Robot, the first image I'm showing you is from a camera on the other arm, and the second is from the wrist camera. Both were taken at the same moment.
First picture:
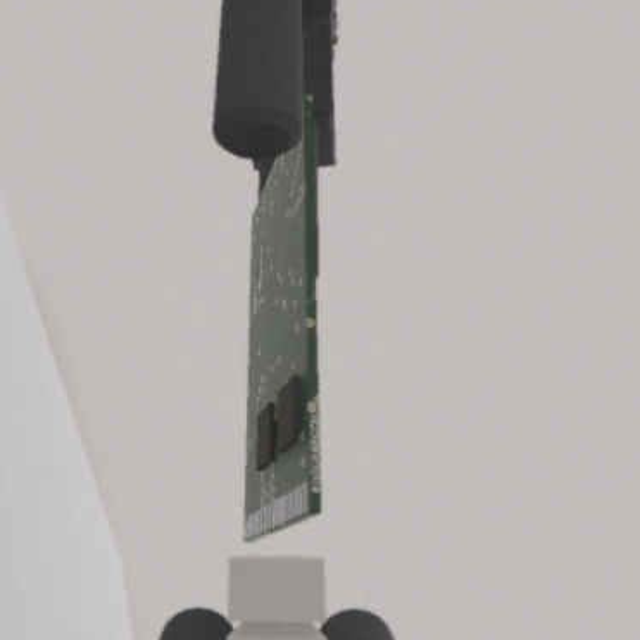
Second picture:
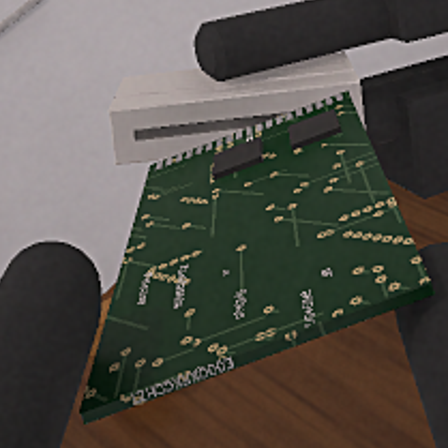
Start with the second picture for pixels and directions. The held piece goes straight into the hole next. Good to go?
Not yet. Turn the held piece 14° clockwise, as seen from its rear end. Shift the held piece 2.4 mm left. Then guide it straight in.
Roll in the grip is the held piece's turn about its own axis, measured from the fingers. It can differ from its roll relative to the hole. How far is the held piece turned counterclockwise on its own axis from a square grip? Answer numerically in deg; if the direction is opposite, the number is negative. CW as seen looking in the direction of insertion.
21
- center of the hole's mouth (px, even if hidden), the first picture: (276, 566)
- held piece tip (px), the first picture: (275, 530)
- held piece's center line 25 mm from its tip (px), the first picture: (276, 373)
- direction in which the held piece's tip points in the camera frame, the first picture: [-0.02, 0.90, -0.43]
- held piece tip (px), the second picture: (250, 131)
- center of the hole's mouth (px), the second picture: (237, 123)
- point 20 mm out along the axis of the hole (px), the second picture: (238, 163)
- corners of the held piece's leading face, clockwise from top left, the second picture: (151, 164), (347, 90), (350, 98), (154, 172)
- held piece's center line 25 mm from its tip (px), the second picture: (251, 186)
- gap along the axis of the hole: 4.9 mm
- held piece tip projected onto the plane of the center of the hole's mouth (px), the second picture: (249, 122)
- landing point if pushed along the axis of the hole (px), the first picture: (275, 565)
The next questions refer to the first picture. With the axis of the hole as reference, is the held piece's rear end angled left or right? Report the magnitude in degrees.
0°
